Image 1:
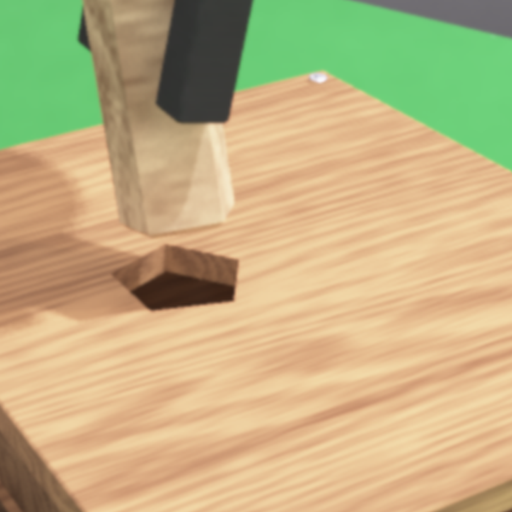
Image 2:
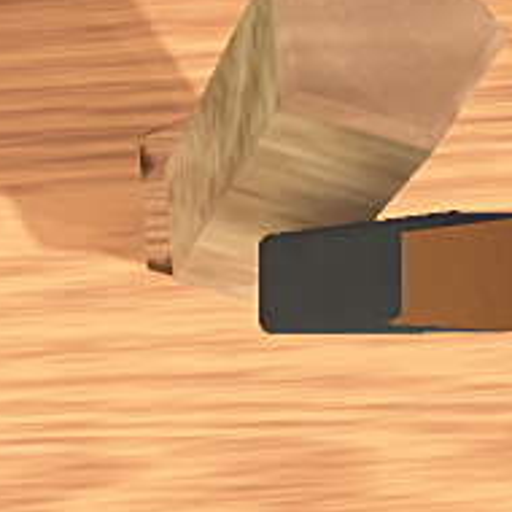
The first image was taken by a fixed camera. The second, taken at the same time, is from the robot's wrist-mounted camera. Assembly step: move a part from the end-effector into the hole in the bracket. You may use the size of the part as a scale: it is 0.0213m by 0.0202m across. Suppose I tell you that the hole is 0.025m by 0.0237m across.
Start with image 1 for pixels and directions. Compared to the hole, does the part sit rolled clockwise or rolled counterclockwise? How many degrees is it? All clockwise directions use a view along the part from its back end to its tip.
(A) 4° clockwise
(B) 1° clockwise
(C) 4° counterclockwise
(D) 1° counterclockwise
A

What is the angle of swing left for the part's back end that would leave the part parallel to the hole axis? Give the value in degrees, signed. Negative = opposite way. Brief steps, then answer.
Tip at (180, 223)
30 mm back along its center line: (154, 59)
If it were straight, that would be at (178, 68)
The difference has a component of 24.5 px left
At about 5.79 px/mm, that's 24.5 / 5.79 = 4.2 mm
Its back end leans asin(4.2 / 30) = 8° that way, so its tip points right
=> -8

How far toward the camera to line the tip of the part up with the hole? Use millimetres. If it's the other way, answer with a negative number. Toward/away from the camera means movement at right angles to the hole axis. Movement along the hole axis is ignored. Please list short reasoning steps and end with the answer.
Image 1: tip at (180, 223), hole at (179, 277)
Image 2: tip at (249, 225), hole at (233, 197)
Let g be the gap along the axis, d the offset away from image 1's camera, and s the offset to the right in image 1
s ≈ 0.2 mm
In image 1 it looks 9.6 mm out along the axis: 0.86 g + 0.51 d = 9.6
In image 2 it looks 3.5 mm across the axis (down is positive): -0.72 d + 0.7 s = 3.5
Solving: g = 13.9 mm, d = -4.7 mm
=> -4.7

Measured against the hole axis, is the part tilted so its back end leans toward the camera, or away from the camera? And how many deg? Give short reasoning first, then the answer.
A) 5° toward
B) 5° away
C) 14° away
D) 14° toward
If it were straight, the part would be seen about 62° from end-on
It's seen about 76° from end-on
Its back end leans 76 - 62 = 14° away from the camera, so its tip points toward the camera
=> C
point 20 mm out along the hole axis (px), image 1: (178, 181)
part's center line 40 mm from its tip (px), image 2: (358, 67)
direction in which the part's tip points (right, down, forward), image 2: [-0.03, 0.28, 0.96]
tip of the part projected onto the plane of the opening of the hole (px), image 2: (217, 234)
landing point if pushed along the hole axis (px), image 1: (181, 290)

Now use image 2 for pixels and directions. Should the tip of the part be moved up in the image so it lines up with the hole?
yes

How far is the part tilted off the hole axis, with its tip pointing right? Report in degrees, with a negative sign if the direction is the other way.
1
